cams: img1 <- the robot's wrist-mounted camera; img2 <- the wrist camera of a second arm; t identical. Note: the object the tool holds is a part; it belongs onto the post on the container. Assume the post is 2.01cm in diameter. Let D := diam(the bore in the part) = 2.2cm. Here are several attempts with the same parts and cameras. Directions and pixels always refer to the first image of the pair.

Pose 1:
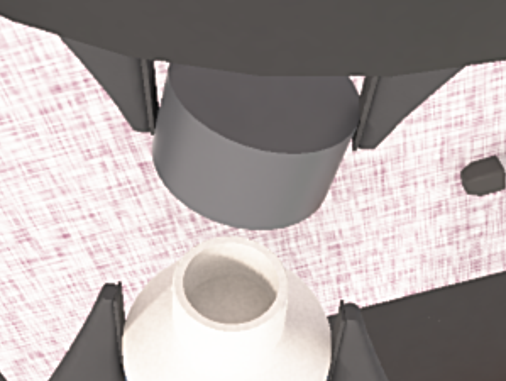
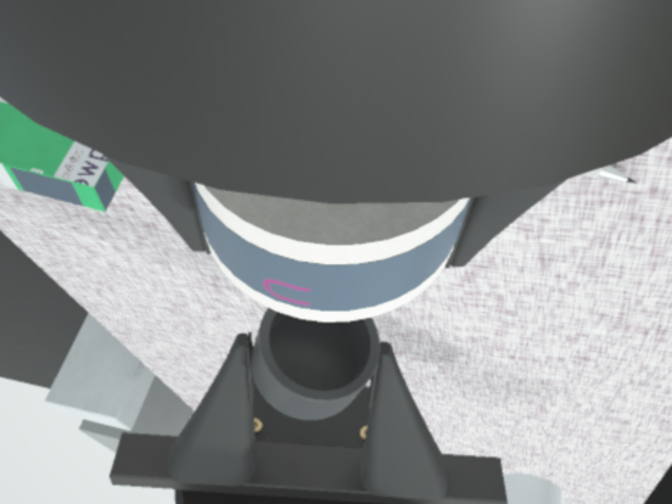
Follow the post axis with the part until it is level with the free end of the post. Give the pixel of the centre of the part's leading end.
[233, 282]
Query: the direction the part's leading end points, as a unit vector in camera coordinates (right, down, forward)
[-0.22, 0.75, 0.62]

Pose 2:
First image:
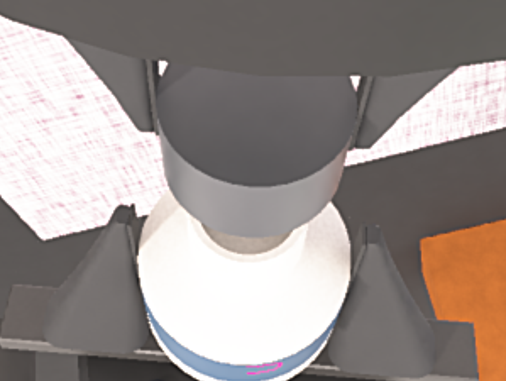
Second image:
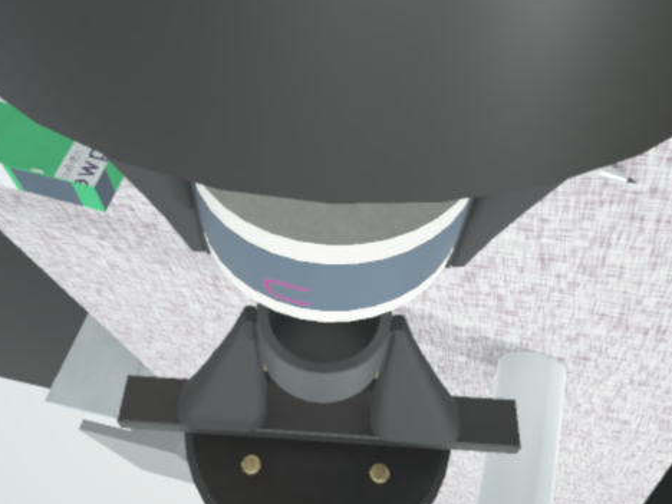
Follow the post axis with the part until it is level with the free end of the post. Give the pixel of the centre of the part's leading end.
[248, 208]
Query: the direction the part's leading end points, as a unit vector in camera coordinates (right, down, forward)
[-0.02, 0.57, 0.82]

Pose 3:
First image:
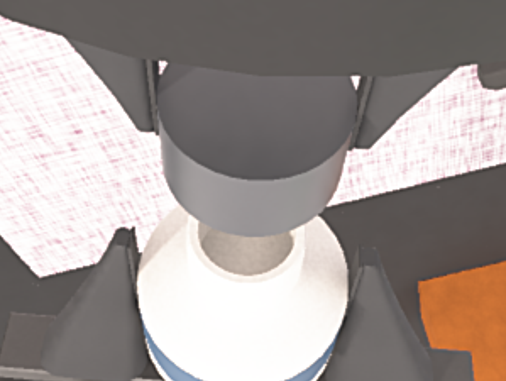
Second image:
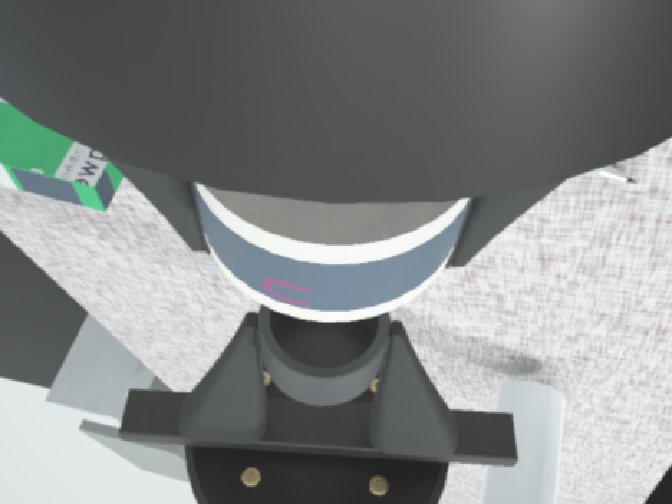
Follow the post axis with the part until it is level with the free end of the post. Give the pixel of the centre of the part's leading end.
[246, 226]
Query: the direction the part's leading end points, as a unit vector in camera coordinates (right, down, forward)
[-0.03, 0.61, 0.79]

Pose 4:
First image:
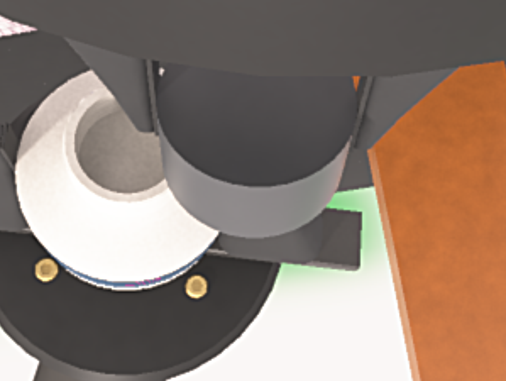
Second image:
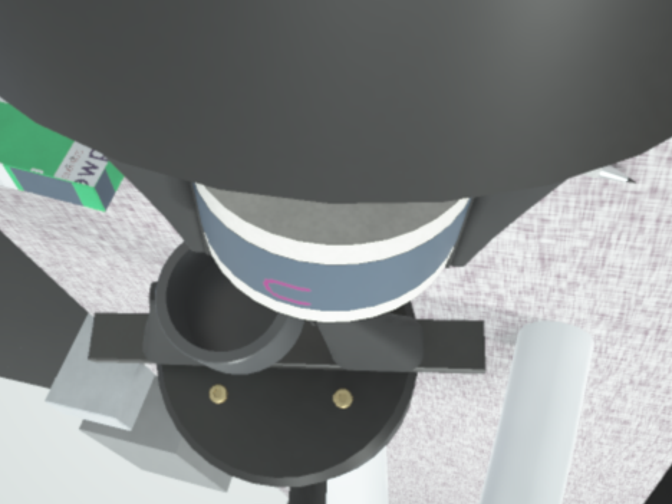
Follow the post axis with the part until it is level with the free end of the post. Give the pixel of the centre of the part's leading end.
[245, 168]
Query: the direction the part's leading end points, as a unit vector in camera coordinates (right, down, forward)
[-0.02, 0.57, 0.82]

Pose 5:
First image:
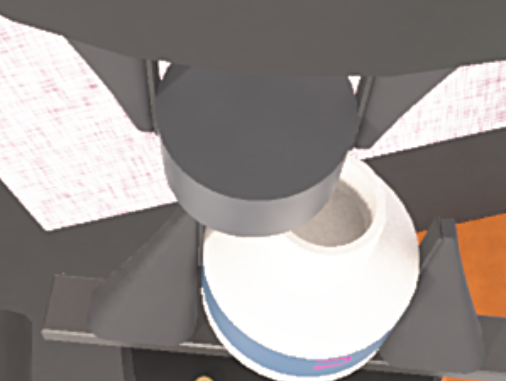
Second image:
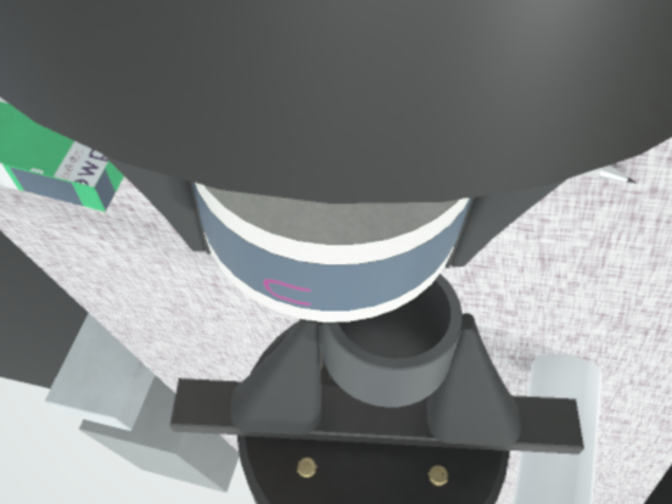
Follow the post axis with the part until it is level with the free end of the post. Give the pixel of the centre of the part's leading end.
[246, 194]
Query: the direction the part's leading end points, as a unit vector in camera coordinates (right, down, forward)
[-0.03, 0.47, 0.88]

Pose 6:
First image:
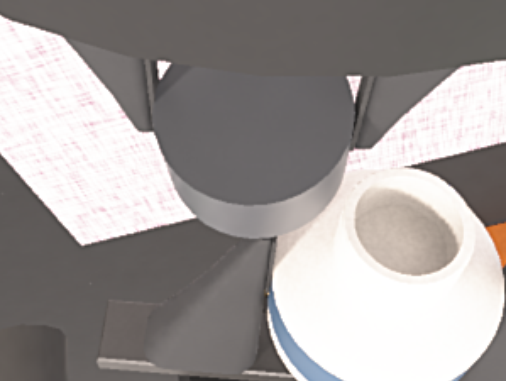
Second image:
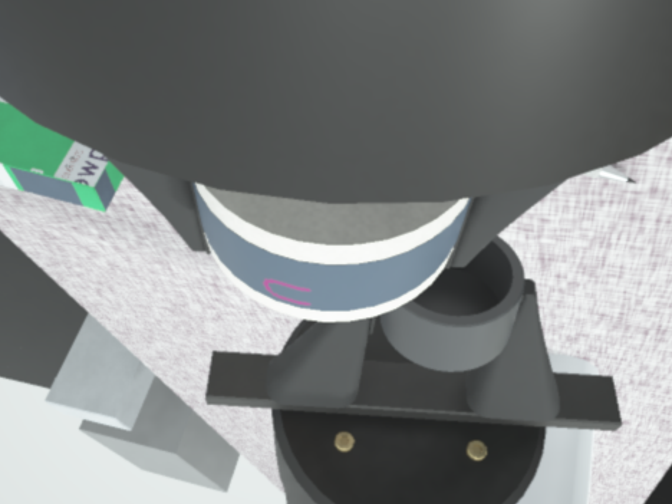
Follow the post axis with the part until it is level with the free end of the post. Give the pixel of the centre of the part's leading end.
[254, 177]
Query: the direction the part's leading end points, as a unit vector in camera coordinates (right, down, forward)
[0.06, 0.44, 0.90]
